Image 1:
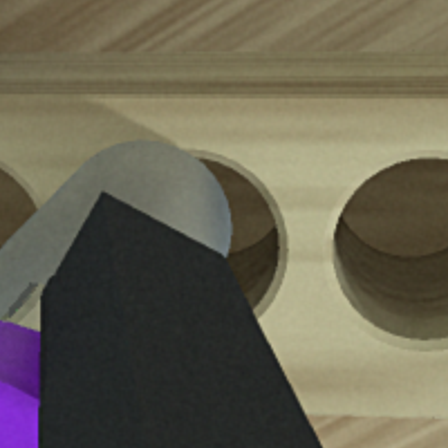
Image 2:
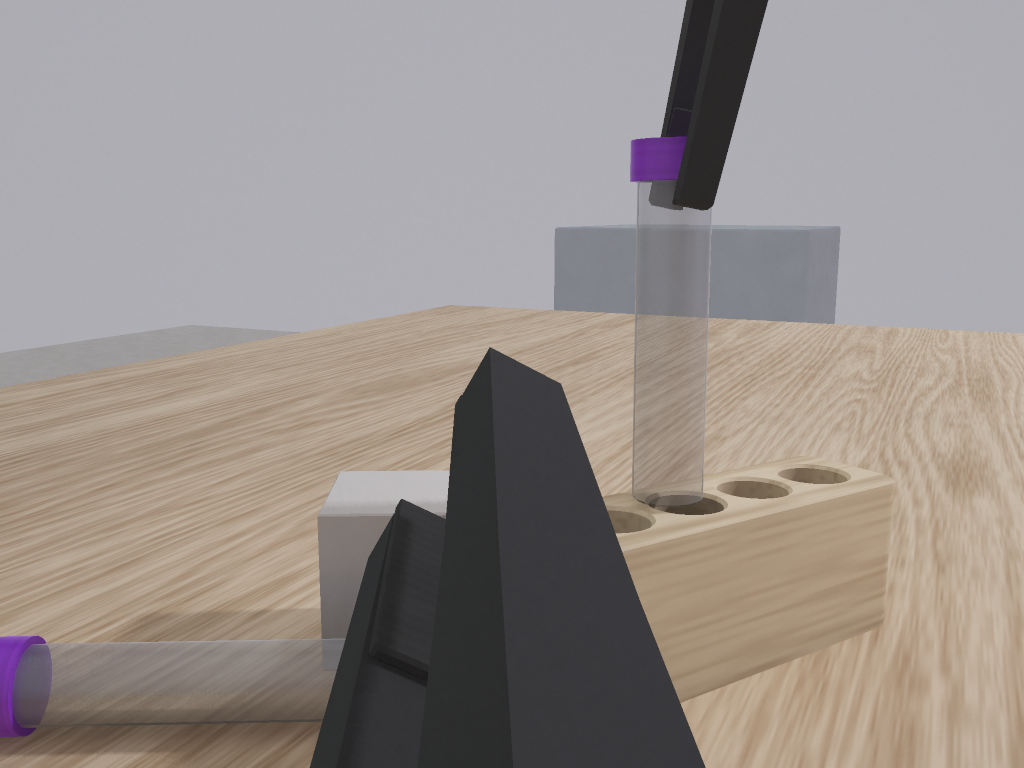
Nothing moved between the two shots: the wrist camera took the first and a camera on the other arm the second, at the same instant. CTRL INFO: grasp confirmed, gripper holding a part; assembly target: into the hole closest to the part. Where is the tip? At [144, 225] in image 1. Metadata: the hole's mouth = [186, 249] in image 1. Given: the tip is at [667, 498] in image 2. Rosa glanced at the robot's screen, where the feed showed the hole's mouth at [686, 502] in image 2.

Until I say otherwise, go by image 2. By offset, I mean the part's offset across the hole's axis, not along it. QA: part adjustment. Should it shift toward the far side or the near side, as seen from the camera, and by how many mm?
Far side, 1 mm
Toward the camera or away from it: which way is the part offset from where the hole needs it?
Toward
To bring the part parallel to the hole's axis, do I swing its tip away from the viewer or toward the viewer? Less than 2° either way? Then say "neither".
neither
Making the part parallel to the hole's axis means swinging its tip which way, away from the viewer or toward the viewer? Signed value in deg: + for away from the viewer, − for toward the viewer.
0
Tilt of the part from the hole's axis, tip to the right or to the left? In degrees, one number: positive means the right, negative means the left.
0
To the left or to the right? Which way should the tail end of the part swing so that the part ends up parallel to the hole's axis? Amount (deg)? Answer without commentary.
0°
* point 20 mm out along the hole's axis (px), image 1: [169, 288]
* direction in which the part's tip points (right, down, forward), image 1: [0.15, -0.26, 0.96]
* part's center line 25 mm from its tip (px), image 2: [669, 416]
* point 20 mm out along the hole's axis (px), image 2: [688, 437]
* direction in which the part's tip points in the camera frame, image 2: [0.00, 0.98, 0.17]
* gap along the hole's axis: 1 mm
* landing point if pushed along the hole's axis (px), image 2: [666, 502]
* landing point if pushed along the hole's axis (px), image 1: [146, 223]
